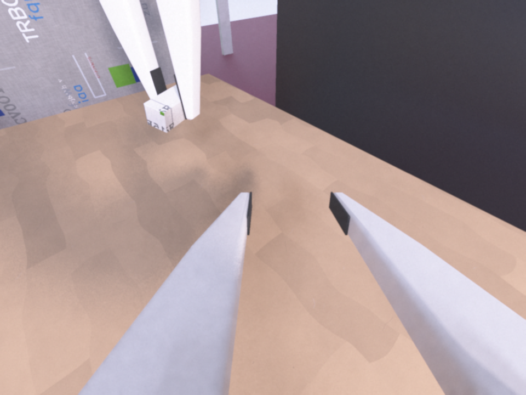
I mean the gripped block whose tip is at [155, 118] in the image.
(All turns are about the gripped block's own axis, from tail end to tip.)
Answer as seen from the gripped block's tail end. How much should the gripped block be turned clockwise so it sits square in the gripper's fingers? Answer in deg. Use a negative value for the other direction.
14
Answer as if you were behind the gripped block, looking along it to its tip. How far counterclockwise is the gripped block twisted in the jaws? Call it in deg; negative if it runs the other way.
14
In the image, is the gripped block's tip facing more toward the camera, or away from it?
toward
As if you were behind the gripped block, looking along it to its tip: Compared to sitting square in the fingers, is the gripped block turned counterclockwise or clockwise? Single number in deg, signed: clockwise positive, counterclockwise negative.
-14
